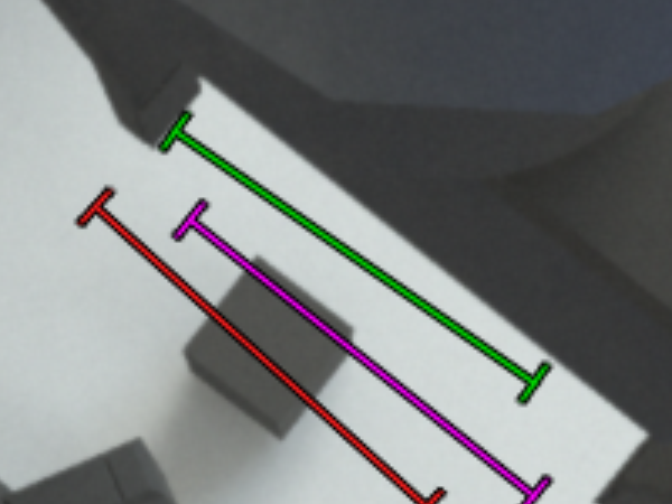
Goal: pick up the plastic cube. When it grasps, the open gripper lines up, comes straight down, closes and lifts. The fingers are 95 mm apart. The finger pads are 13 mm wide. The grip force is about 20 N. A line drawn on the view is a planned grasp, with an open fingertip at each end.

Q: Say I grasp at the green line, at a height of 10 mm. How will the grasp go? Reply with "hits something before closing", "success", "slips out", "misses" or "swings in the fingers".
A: misses
